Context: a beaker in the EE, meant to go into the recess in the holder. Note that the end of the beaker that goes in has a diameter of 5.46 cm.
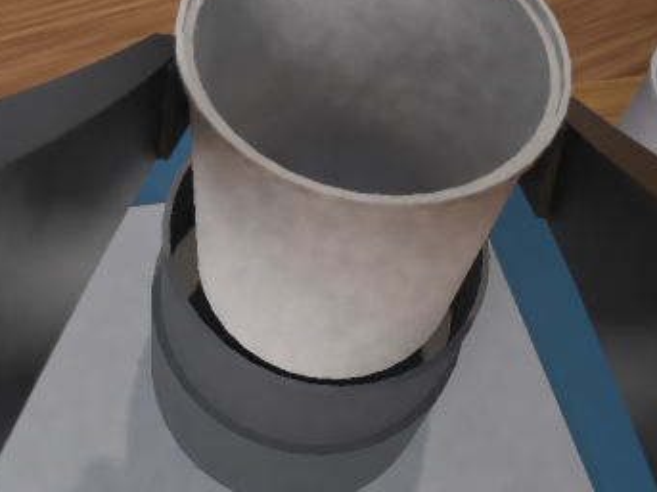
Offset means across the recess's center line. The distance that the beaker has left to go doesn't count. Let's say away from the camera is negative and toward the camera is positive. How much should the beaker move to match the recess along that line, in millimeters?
-5.9 mm

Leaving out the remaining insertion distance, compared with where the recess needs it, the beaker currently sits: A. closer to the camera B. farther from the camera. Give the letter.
A

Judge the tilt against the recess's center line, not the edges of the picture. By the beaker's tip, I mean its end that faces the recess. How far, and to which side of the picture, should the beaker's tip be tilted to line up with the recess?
2.2° to the left

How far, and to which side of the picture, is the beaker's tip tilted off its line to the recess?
2.2° to the right

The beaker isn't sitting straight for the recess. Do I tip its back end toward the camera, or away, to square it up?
Away
